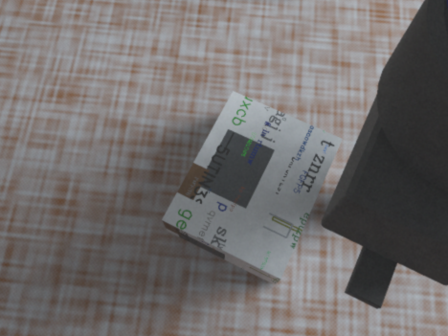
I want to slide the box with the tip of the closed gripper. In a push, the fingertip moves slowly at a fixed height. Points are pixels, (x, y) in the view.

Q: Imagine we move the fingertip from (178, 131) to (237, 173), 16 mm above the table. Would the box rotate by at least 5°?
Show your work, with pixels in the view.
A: In the view, it goes mostly right.
The center of mass is at (253, 185).
The push's line passes through the center of mass.
Pushing right, through the center of mass, slides it with almost no turn.
Answer: No
